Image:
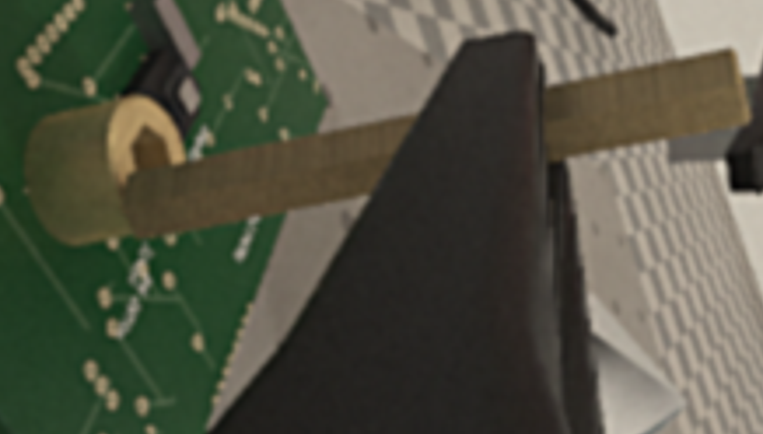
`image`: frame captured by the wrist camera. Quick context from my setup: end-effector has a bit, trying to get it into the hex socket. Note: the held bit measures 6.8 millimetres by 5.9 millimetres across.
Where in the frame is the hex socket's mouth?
(153, 161)
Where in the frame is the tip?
(139, 205)
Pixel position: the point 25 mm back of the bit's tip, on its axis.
(400, 153)
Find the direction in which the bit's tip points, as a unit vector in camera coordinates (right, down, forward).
[-0.95, 0.19, 0.25]
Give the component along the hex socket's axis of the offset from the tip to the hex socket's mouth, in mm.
0.5
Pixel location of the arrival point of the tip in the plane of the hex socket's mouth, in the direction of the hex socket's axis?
(135, 206)
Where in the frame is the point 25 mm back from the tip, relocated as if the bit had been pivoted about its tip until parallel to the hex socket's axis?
(400, 153)
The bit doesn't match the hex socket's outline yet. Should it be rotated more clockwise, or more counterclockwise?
It should be rotated more clockwise.
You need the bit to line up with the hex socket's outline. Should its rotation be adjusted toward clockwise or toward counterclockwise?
It should be adjusted toward clockwise.
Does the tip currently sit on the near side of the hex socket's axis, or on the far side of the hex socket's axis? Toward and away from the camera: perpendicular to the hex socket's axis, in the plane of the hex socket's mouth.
Near side
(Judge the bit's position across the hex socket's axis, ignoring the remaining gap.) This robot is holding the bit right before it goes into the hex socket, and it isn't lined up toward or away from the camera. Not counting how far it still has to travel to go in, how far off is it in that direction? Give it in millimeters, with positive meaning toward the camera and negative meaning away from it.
+4.5 mm
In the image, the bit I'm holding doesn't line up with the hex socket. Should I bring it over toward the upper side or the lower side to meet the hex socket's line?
upper
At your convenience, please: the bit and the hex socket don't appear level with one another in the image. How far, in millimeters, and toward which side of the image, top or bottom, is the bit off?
Toward the bottom, 3.7 mm
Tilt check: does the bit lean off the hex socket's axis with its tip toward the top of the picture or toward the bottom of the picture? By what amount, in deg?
0 degrees
